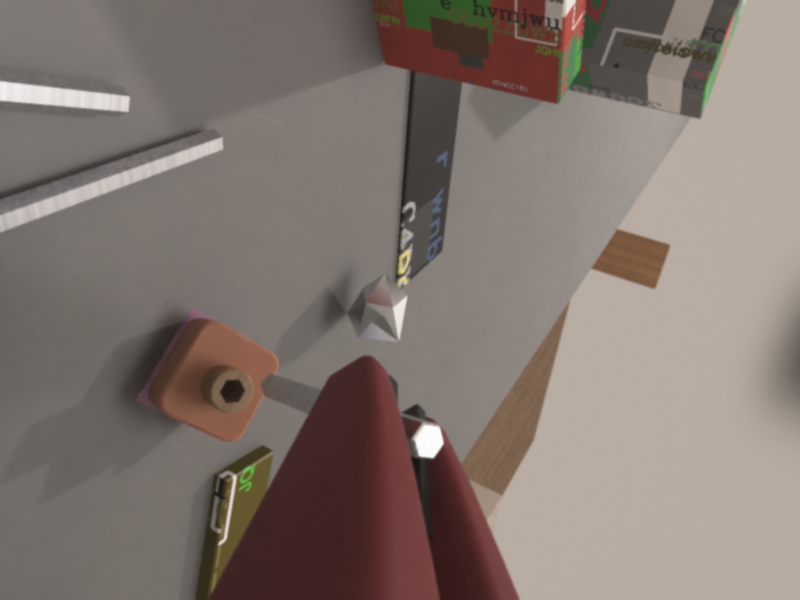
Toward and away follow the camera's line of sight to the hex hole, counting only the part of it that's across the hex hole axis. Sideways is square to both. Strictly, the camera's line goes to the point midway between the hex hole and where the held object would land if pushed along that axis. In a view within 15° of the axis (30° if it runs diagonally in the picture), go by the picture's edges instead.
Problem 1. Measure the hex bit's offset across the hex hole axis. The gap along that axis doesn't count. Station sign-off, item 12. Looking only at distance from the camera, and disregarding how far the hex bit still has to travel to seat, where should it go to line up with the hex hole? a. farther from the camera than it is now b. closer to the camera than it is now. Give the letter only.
b
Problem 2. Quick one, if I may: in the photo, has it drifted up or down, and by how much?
Up, 5 mm
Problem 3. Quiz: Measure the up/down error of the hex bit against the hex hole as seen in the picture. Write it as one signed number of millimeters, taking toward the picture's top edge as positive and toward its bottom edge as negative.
+5 mm
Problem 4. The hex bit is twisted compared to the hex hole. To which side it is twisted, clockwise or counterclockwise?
Clockwise
